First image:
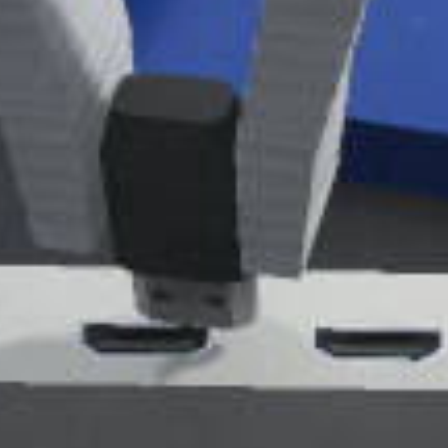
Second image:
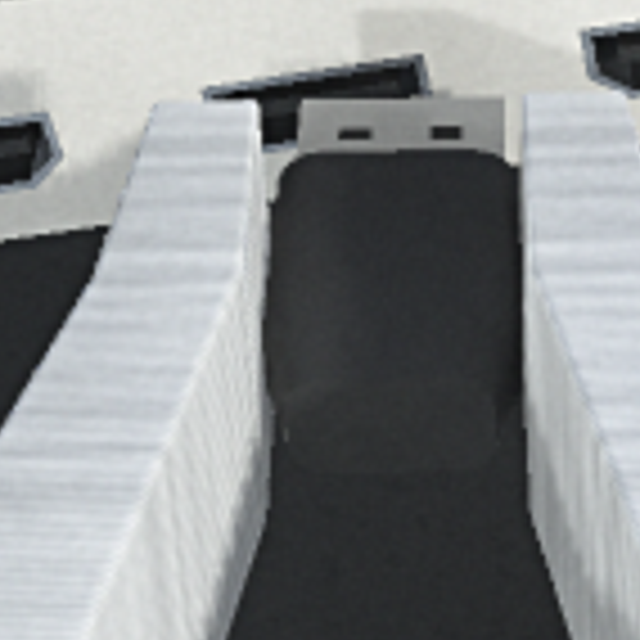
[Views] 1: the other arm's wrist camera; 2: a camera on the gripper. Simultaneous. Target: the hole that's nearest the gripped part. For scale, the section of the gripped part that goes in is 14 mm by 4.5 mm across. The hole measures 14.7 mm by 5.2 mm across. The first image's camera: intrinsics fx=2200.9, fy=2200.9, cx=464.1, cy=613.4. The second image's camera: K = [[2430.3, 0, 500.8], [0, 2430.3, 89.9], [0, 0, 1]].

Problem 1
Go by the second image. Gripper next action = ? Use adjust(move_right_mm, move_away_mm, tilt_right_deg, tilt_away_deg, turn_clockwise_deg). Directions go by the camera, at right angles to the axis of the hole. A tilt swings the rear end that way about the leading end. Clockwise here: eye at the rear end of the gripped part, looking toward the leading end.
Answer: adjust(-5.9, 1.8, 1, 0, -9)
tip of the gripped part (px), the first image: [196, 314]
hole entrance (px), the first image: [145, 340]
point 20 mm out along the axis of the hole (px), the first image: [130, 202]
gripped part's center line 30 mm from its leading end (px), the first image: [172, 96]
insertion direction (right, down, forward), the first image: [-0.03, 0.66, 0.75]
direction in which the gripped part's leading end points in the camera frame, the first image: [-0.01, 0.66, 0.75]
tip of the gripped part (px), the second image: [403, 121]
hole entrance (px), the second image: [320, 107]
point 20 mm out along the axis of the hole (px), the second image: [309, 293]
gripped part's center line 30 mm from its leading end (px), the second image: [390, 426]
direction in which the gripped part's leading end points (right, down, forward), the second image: [0.00, -0.60, 0.80]
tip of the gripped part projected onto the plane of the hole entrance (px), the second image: [404, 90]
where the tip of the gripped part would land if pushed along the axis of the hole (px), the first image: [198, 338]
